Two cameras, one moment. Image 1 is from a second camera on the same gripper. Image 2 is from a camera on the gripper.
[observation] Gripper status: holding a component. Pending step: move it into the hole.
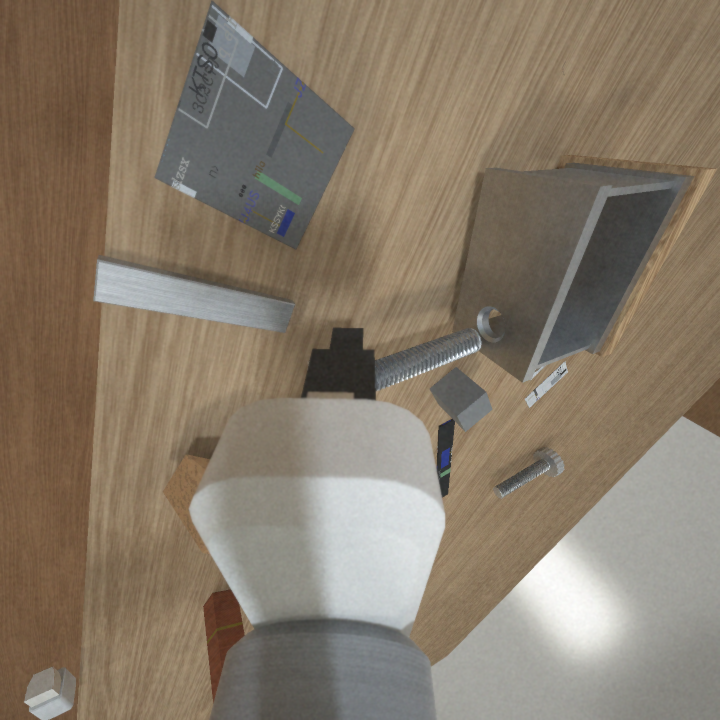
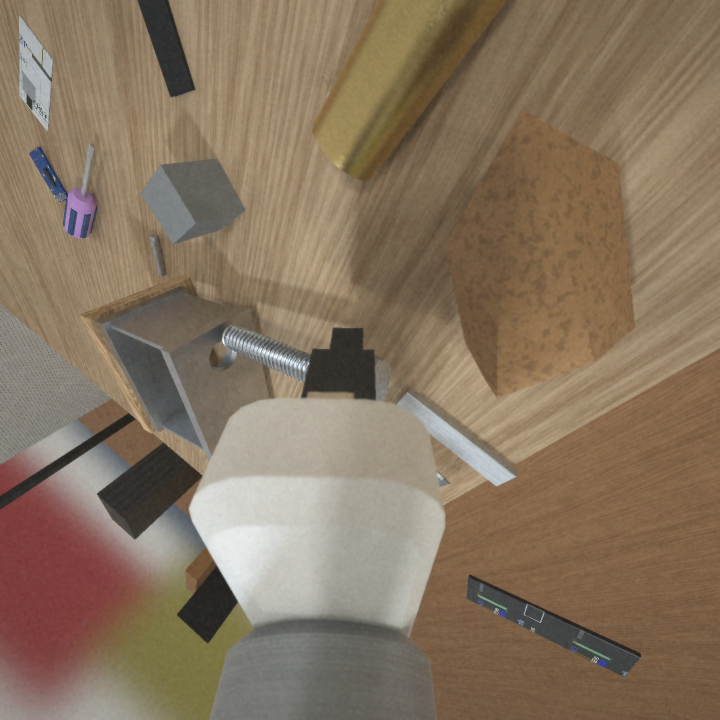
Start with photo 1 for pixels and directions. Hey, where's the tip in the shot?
[471, 340]
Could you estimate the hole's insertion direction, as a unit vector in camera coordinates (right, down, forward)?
[0.89, -0.26, 0.37]
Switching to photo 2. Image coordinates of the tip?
[232, 336]
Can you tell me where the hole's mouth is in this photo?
[223, 355]
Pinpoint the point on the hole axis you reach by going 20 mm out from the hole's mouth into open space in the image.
[247, 365]
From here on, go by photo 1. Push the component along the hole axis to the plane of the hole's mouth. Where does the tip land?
[478, 338]
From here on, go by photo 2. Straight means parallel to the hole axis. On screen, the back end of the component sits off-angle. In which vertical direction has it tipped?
Down
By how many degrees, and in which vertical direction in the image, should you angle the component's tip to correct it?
2° down
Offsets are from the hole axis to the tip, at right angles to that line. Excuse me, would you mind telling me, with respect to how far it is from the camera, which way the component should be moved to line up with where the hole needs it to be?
Farther from the camera
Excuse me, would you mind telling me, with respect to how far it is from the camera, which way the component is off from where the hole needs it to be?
Too near the camera
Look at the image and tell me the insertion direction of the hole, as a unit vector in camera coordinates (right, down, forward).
[-0.88, -0.29, 0.38]
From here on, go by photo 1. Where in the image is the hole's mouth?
[490, 324]
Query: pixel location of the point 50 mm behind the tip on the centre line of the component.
[404, 364]
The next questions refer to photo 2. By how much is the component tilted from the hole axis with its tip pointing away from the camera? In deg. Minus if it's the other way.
2
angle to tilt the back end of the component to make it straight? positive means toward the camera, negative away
-2°
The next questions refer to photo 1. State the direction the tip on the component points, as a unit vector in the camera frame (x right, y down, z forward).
[0.86, -0.29, 0.41]
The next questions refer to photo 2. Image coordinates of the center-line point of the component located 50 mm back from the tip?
[295, 363]
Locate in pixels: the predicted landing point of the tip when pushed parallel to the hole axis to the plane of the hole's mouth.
[226, 334]
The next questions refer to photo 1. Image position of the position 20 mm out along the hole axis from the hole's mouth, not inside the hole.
[463, 332]
